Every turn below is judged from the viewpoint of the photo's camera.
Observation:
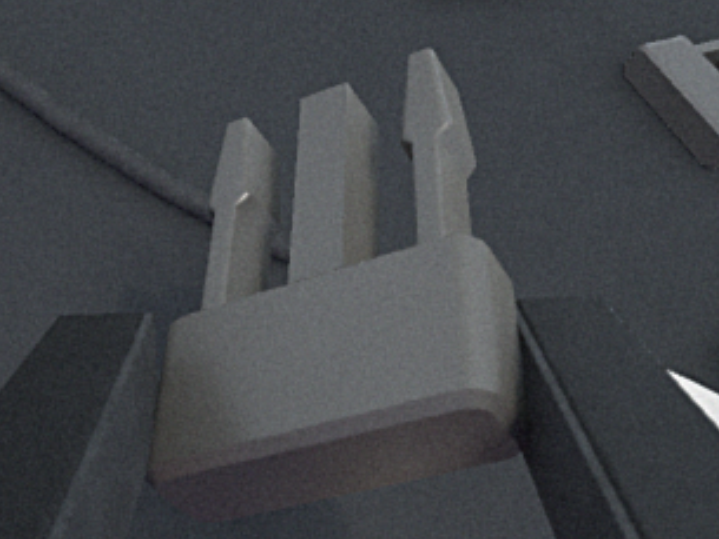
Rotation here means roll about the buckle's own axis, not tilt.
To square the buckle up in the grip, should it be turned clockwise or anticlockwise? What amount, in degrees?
27.2 degrees clockwise
